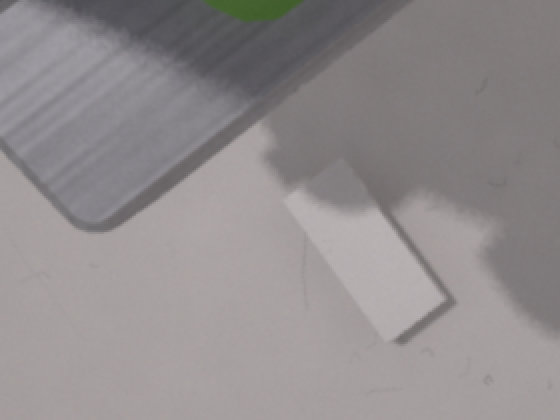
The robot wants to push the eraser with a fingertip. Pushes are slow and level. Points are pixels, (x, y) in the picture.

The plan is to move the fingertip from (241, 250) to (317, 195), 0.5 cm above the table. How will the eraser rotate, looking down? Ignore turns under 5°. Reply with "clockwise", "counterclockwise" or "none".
clockwise

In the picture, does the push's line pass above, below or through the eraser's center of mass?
Above it

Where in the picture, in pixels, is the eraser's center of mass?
(366, 250)

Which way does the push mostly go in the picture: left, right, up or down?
right
